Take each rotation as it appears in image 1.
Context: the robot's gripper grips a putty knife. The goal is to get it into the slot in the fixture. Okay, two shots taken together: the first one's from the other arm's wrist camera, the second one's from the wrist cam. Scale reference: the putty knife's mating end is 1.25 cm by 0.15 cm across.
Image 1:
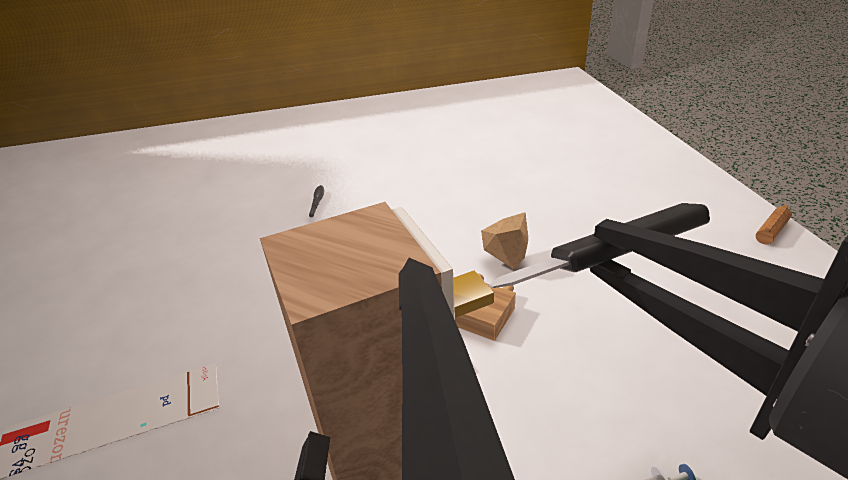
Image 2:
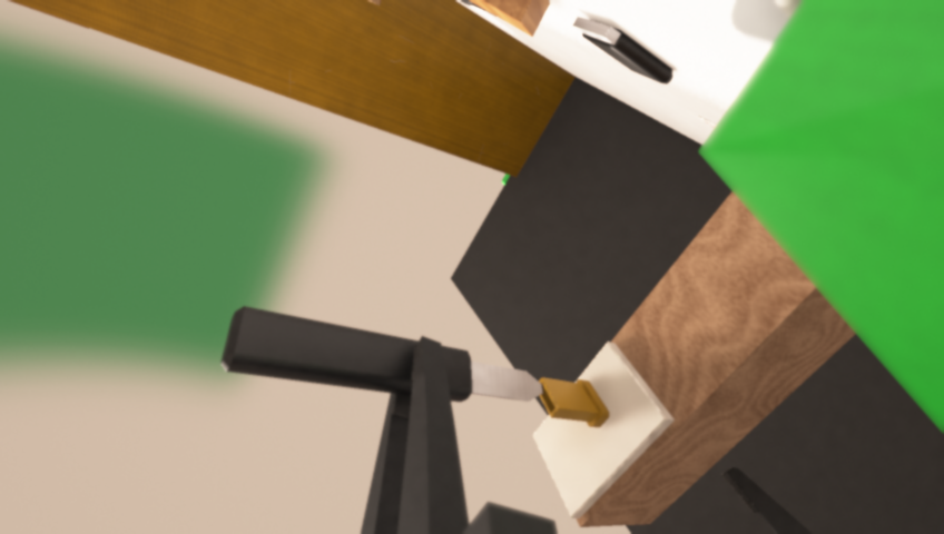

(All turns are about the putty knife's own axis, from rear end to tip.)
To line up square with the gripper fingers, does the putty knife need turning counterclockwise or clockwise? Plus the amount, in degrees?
Clockwise, 25.9°
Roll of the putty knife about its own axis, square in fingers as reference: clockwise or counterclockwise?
Counterclockwise
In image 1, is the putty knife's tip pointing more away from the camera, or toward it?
Toward
